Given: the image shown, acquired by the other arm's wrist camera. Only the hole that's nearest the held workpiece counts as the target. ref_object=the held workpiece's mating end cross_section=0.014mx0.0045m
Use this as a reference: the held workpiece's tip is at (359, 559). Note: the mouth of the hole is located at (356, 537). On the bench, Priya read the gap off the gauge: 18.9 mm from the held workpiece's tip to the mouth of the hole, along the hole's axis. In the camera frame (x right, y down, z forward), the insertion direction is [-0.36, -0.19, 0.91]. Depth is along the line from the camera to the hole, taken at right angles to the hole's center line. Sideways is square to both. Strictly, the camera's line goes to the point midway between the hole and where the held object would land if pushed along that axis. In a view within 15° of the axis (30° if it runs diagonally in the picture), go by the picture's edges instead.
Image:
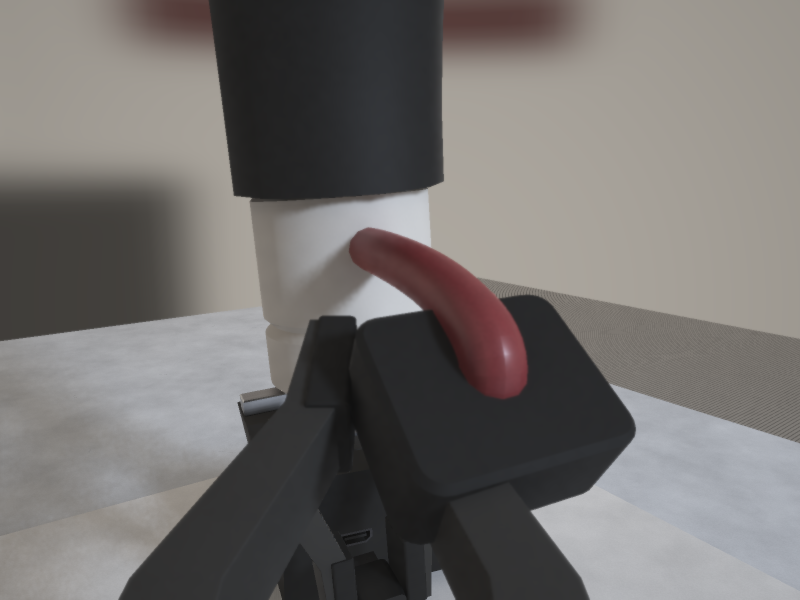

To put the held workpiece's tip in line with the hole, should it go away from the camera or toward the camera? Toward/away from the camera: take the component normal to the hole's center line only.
Away

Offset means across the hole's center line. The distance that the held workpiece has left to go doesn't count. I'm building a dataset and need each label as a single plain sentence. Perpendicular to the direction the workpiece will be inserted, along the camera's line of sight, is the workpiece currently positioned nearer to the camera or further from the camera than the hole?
It is positioned nearer to the camera.

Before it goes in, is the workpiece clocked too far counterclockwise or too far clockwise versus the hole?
counterclockwise

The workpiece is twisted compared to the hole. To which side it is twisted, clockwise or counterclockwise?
Counterclockwise
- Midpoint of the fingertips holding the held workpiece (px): (375, 598)
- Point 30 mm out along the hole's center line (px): (376, 575)
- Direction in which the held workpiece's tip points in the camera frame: [-0.36, -0.19, 0.91]
